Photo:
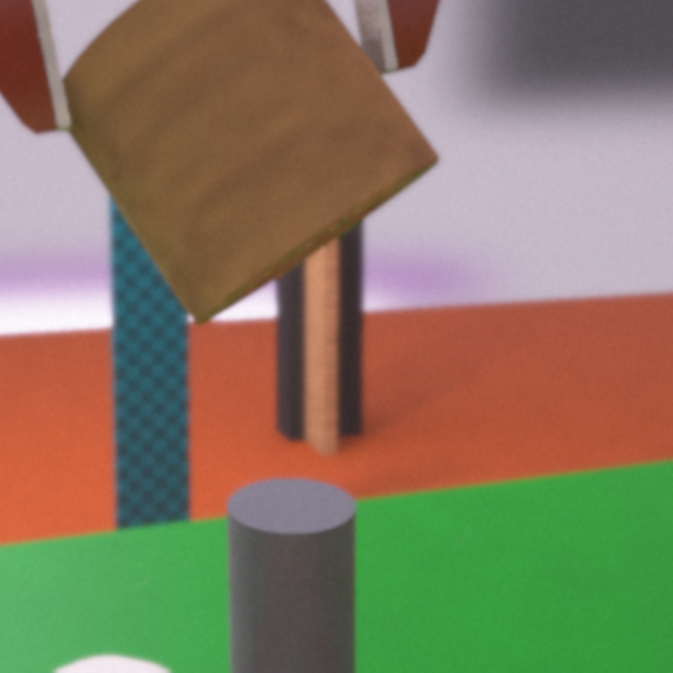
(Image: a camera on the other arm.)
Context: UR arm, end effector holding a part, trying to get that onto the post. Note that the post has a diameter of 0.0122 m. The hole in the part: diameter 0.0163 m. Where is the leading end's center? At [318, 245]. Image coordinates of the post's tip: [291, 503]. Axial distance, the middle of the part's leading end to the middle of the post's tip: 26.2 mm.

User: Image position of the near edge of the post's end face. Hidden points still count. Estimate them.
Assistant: [290, 533]

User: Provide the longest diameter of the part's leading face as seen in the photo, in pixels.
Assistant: 296 px

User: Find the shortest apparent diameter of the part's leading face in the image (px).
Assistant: 13 px

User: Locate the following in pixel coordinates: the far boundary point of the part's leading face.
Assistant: [327, 245]

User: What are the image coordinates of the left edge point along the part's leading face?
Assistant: [198, 326]

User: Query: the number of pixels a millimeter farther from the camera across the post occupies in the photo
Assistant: 4.5

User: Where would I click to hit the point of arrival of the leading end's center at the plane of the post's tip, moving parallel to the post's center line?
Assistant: [320, 554]

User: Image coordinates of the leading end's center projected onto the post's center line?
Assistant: [288, 231]

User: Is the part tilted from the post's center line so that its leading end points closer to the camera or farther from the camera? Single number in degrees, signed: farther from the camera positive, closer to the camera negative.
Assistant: -11

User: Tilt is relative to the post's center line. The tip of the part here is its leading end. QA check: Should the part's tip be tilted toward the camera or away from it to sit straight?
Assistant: The tip should be tilted 11° away from the camera.

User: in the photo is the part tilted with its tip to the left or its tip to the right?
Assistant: right

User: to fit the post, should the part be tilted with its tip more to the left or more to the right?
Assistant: left

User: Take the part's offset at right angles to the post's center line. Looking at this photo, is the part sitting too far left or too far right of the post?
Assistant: It's sitting too far right.

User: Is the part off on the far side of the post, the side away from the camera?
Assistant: No

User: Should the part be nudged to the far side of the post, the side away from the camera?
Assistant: Yes

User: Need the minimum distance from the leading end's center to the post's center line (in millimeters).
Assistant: 10 mm
